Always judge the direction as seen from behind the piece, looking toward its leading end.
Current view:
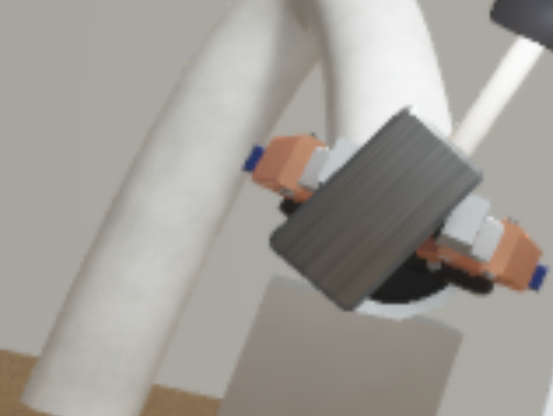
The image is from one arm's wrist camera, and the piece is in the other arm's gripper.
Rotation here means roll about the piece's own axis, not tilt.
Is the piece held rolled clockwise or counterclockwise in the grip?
Counterclockwise
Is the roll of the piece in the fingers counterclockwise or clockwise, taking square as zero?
Counterclockwise
